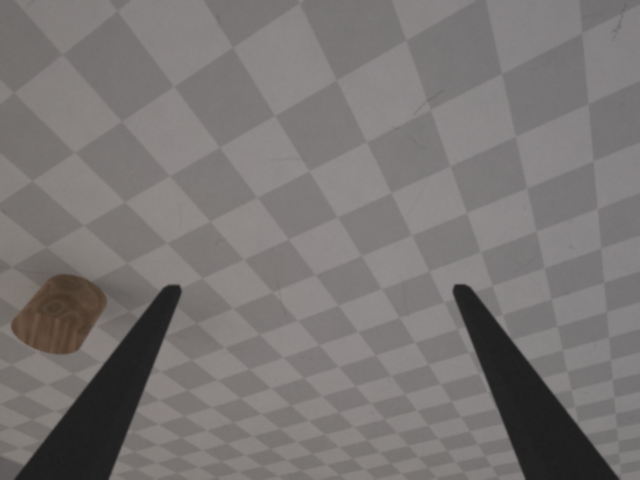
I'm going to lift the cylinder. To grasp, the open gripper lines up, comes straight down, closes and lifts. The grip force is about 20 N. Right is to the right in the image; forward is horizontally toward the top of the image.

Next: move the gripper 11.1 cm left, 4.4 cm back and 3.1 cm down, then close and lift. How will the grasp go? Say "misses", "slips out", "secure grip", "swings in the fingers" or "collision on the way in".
secure grip
